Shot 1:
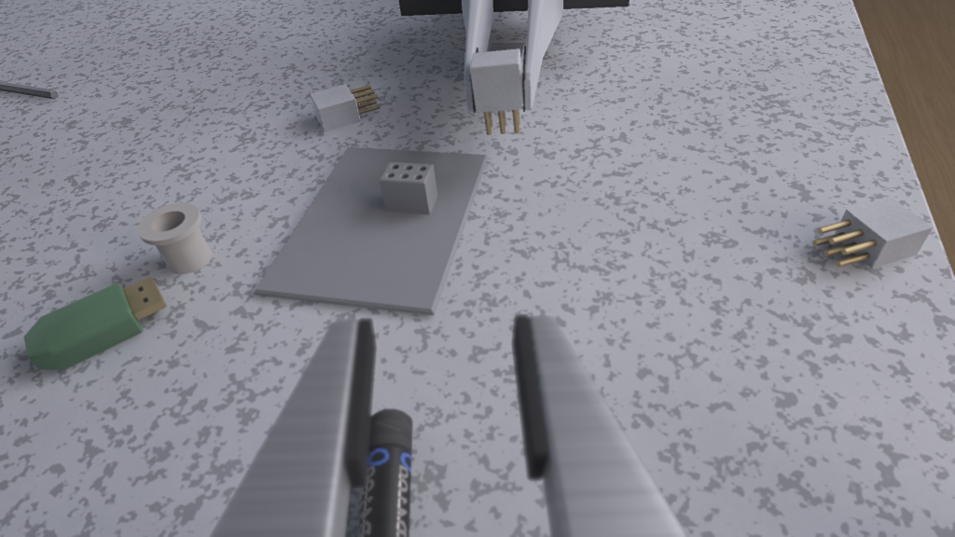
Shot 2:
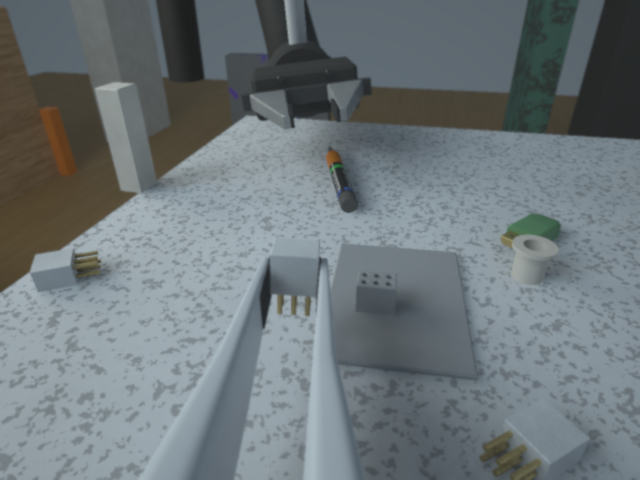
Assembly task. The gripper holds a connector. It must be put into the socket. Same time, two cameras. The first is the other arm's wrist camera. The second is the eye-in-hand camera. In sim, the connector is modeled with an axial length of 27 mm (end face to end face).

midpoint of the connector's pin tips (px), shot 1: (503, 129)
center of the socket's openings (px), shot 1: (406, 171)
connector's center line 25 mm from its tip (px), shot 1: (495, 64)
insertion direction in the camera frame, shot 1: [0.08, 0.72, 0.69]
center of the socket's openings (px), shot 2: (377, 279)
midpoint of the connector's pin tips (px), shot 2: (294, 309)
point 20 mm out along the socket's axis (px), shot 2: (380, 238)
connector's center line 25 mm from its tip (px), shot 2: (295, 253)
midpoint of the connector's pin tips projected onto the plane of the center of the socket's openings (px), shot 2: (294, 313)
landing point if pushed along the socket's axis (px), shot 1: (503, 134)
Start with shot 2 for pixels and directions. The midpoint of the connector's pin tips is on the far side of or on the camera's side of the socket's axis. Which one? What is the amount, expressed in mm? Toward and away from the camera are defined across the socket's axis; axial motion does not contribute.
camera's side, 23 mm
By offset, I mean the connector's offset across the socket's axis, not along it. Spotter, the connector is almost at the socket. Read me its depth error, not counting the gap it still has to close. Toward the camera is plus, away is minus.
+23 mm
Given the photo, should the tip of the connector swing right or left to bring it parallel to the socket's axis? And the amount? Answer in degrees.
right, 4 deg
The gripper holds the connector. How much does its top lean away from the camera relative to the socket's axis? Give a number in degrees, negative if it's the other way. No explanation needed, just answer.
0
